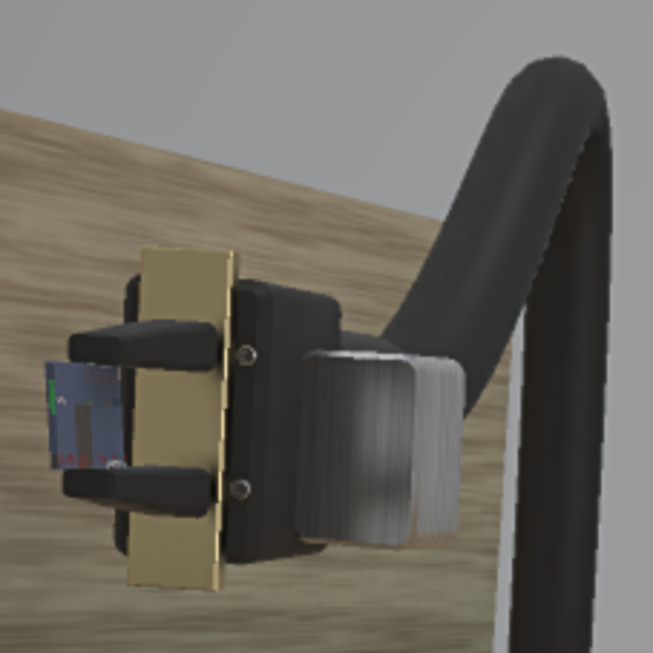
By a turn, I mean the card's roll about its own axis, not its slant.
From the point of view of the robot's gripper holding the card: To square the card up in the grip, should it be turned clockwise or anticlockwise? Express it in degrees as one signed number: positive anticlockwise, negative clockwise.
6
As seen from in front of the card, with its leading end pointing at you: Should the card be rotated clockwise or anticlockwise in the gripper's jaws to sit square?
Clockwise
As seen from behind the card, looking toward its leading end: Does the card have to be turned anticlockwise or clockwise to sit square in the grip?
Anticlockwise
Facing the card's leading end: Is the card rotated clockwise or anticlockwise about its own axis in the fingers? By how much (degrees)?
Anticlockwise, 6°
